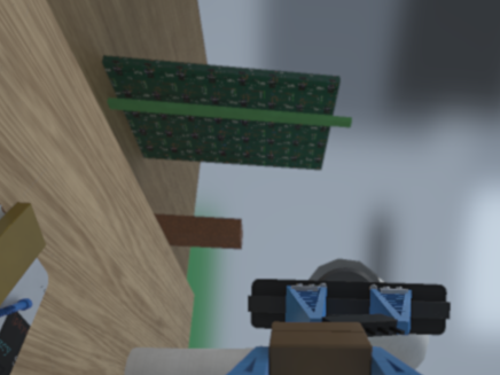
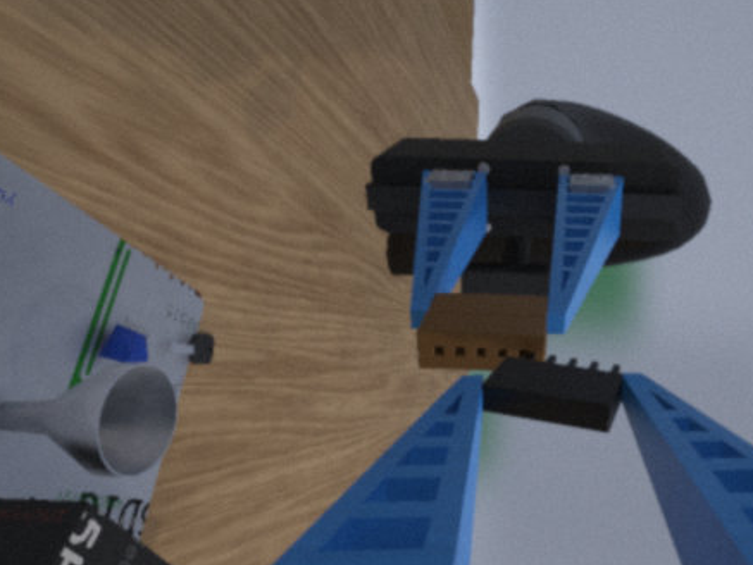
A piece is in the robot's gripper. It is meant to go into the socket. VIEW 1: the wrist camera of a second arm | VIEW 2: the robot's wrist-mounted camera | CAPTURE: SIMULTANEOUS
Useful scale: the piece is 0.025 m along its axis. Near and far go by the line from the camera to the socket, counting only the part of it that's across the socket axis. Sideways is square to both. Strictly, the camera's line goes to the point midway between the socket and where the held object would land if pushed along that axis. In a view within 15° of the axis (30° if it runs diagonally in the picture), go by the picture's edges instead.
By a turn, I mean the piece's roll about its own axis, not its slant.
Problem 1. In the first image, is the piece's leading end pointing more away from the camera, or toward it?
toward
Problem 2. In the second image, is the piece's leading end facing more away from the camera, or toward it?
away
